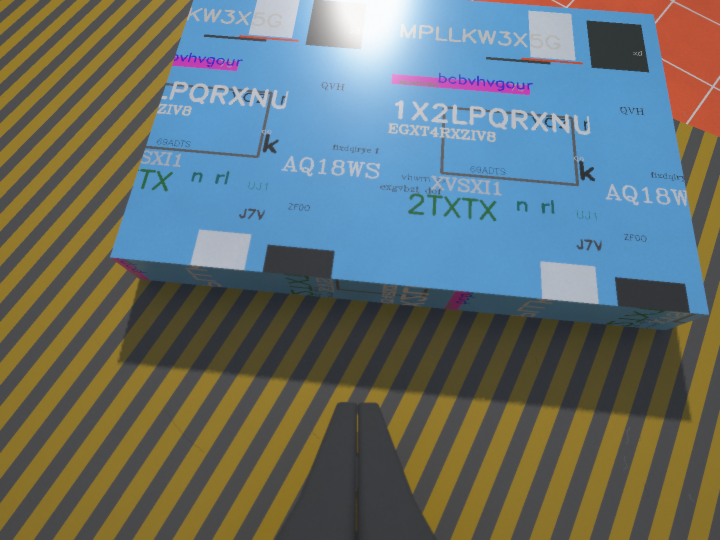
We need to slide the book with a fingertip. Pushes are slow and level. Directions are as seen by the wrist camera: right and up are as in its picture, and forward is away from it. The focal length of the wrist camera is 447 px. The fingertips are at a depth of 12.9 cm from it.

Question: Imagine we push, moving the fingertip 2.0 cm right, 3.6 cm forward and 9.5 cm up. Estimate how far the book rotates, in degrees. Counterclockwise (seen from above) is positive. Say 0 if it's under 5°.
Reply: 0

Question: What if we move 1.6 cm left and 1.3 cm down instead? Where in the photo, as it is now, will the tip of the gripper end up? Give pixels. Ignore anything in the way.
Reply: (301, 456)

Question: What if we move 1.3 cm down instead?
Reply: (358, 457)
